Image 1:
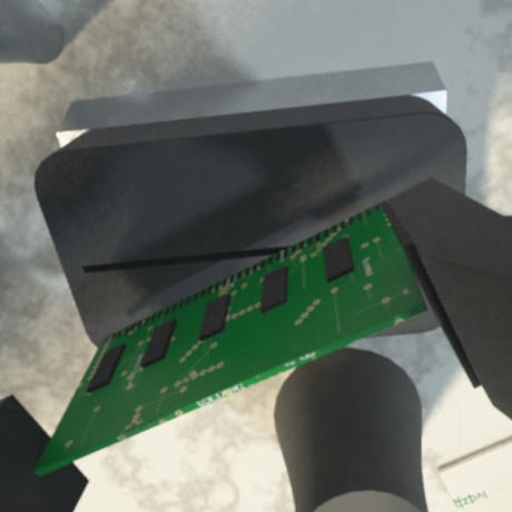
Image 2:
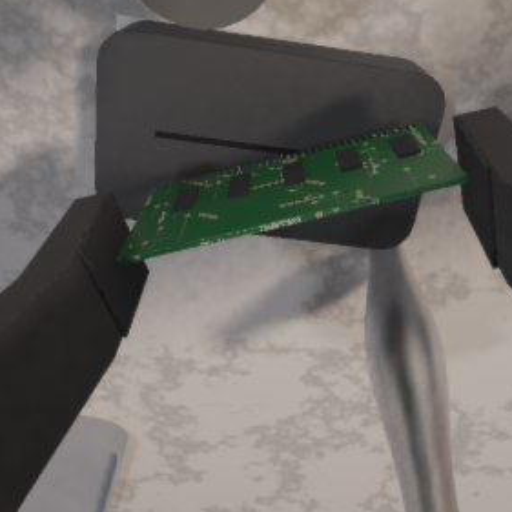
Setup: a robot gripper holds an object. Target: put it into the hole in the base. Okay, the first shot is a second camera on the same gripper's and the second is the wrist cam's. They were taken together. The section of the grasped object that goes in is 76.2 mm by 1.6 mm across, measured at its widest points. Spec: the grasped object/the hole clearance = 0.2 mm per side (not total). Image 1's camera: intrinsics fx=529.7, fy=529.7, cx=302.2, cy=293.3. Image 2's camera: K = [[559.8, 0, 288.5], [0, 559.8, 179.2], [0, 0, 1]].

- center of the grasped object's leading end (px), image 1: (235,276)
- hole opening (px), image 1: (236,254)
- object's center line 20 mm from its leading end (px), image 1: (225,326)
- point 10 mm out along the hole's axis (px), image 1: (231,273)
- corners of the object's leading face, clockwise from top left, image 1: (108,335), (378,203), (381,209), (112,339)
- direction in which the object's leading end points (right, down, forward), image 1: [-0.01, -0.53, 0.85]
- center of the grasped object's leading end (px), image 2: (285,157)
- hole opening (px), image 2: (285,151)
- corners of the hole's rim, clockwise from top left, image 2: (159,131), (409,165), (407,171), (158,137)
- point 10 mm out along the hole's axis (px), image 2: (286,164)
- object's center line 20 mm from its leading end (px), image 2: (286,184)
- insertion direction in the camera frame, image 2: [-0.02, -0.39, 0.92]
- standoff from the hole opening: 9 mm
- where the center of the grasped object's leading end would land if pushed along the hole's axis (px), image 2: (284,147)
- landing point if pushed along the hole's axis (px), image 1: (239,259)
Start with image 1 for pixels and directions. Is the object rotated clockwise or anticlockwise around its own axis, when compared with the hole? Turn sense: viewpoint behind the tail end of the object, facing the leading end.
anticlockwise
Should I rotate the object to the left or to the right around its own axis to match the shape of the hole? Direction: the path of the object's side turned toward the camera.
right
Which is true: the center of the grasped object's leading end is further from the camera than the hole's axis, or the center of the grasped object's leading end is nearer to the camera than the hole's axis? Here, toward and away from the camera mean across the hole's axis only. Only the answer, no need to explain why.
further
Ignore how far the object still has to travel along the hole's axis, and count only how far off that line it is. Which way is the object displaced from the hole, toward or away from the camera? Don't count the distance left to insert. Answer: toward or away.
away
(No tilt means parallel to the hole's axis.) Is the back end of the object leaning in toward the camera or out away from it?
away
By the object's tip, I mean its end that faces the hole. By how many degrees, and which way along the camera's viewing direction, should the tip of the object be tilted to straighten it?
2° away from the camera
